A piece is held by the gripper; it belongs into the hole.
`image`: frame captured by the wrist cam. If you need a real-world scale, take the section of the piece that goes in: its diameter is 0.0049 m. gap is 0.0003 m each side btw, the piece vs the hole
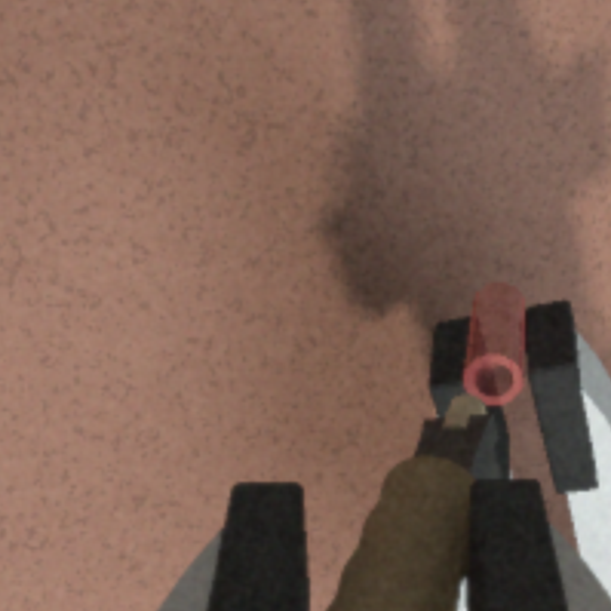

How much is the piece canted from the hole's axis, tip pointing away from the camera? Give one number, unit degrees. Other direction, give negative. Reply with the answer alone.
+0.3
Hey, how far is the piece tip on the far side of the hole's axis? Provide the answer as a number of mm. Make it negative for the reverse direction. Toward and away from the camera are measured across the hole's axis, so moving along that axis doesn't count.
-2.2
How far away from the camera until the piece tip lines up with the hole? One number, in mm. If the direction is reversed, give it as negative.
+2.2
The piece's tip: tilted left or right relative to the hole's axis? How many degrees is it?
7.7 degrees right
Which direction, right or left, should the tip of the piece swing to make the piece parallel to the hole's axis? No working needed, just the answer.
Left
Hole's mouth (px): [493, 380]
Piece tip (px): [468, 409]
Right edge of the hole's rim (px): [512, 382]
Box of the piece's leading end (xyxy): [450, 393, 486, 424]
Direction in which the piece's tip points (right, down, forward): [0.22, -0.52, 0.83]
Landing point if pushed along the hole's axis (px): [473, 365]
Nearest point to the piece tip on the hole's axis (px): [489, 424]
